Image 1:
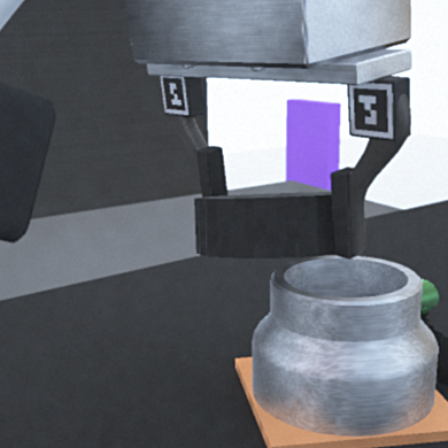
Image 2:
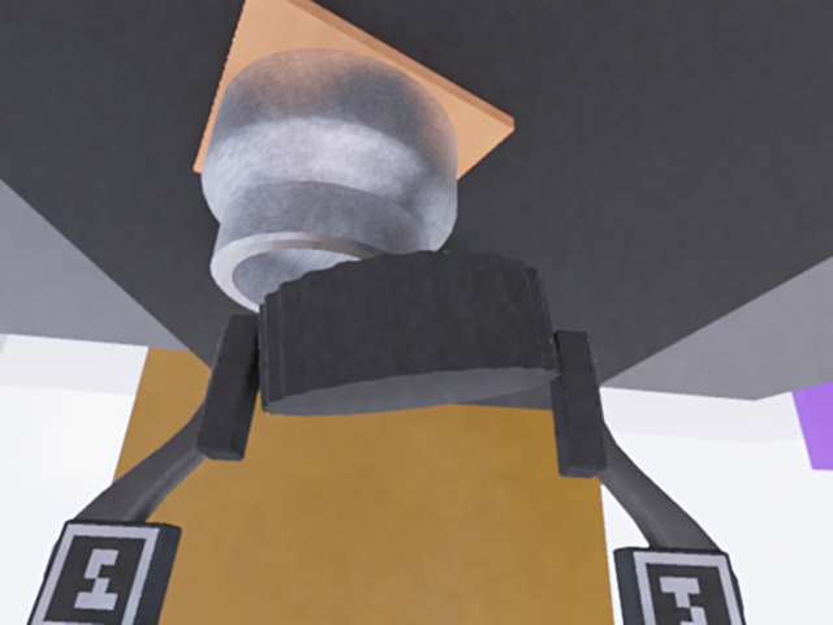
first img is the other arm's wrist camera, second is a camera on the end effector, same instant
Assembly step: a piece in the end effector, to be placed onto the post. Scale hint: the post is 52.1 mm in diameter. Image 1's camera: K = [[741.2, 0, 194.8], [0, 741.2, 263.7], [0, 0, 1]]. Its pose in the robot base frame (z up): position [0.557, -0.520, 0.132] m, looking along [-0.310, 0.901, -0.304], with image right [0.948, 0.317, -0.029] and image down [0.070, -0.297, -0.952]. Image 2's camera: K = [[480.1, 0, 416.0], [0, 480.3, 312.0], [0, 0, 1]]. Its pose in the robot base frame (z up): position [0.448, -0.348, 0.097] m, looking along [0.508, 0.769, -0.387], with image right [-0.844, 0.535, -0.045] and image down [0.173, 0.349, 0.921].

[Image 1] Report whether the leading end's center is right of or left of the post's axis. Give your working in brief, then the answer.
Leading end at (279, 249), post at (345, 276)
Gap along the axis ≈ 8.0 mm
Pushed straight on, it lands at (279, 270)
Its miss has a component of 66.3 px left
Scale that way ≈ 2.84 px/mm
Offset = 66.3 / 2.84 = 23.3 mm
Answer: left
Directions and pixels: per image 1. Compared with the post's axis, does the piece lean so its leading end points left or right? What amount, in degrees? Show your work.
Leading end at (279, 249)
10 mm back along its center line: (278, 221)
If it were straight, that would be at (279, 222)
The difference has a component of 1.2 px left
At about 2.83 px/mm, that's 1.2 / 2.83 = 0.4 mm
Its tail end leans asin(0.4 / 10) = 2° that way, so its leading end points right
Answer: right, 2°
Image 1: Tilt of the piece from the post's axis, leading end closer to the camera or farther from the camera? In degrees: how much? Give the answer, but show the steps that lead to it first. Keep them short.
If it were straight, the piece would be seen about 73° from end-on
It's seen about 85° from end-on
Its tail end leans 85 - 73 = 12° farther from the camera, so its leading end points closer to the camera
Answer: closer, 12°
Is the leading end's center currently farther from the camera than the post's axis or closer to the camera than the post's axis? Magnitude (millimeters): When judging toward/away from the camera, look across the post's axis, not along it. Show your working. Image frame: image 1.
Image 1: leading end at (279, 249), post at (345, 276)
Image 2: leading end at (402, 306), post at (322, 293)
Let g be the gap along the axis, d the offset away from image 1's camera, and s the offset to the right in image 1
s ≈ -23.3 mm
In image 1 it looks 8.8 mm out along the axis: 0.95 g + 0.32 d + 0.01 s = 8.8
In image 2 it looks 17.3 mm across the axis (right is positive): 0.82 d - 0.57 s = 17.3
Solving: g = 7.9 mm, d = 4.9 mm
Answer: farther, 4.9 mm
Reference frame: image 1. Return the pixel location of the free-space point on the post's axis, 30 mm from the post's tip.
(348, 192)
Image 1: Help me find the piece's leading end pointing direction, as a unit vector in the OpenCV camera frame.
[0.04, 0.99, 0.11]
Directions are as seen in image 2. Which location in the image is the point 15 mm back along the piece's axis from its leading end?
(410, 375)
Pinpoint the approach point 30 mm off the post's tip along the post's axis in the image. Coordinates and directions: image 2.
(306, 415)
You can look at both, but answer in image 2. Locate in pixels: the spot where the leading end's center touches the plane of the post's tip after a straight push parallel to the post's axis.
(404, 274)
